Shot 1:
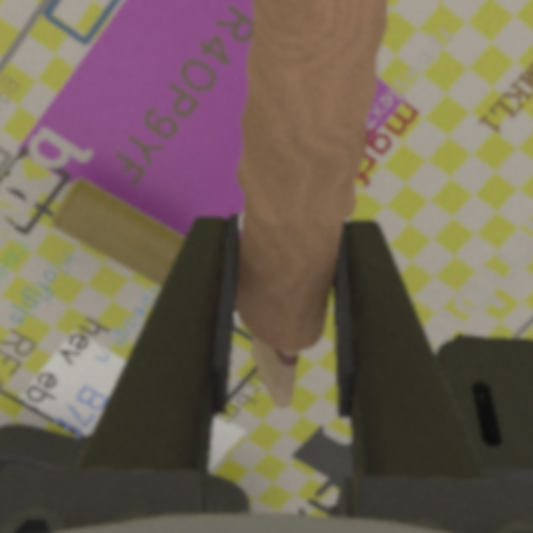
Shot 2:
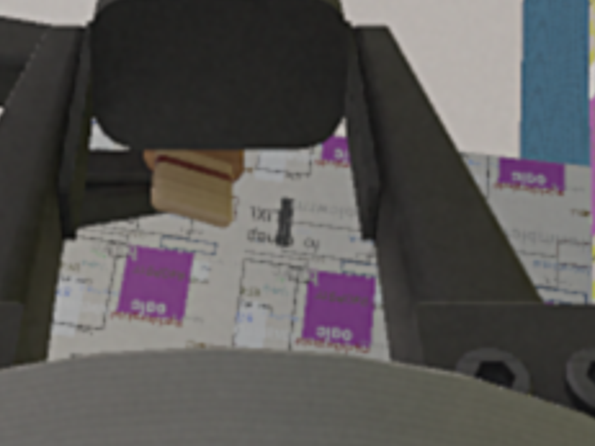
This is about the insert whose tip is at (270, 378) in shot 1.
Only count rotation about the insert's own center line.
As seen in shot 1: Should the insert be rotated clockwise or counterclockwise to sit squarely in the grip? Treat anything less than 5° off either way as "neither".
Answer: Clockwise
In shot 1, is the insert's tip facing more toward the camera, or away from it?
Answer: Away
